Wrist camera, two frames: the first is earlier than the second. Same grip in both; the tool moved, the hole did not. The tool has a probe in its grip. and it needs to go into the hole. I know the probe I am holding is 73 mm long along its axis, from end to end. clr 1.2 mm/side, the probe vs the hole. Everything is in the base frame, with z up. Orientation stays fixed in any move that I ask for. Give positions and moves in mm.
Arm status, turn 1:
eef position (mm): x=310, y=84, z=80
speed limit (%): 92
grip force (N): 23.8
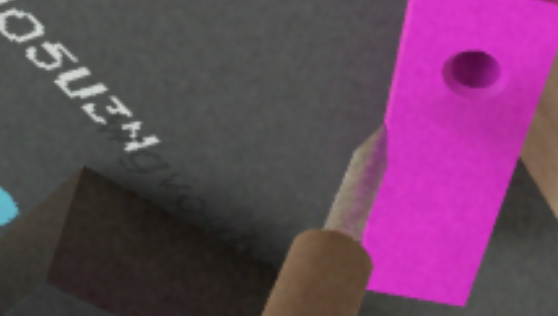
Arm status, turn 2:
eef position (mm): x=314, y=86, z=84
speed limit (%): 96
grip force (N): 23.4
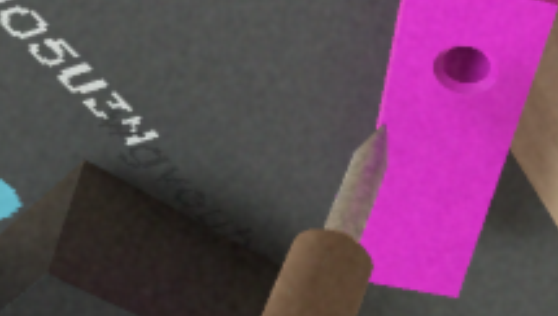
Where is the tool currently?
x=314, y=86, z=84

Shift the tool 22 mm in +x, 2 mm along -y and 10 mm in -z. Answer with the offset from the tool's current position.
x=22, y=-2, z=-10

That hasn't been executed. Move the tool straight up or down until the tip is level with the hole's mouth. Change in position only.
x=0, y=0, z=-10

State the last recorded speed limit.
96%
